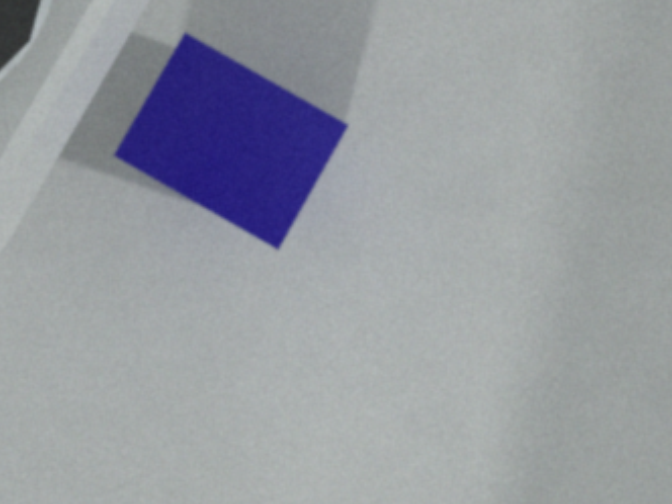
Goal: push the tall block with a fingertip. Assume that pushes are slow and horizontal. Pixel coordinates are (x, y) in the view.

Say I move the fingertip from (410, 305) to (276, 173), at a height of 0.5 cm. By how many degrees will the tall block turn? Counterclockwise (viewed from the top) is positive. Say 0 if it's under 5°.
0
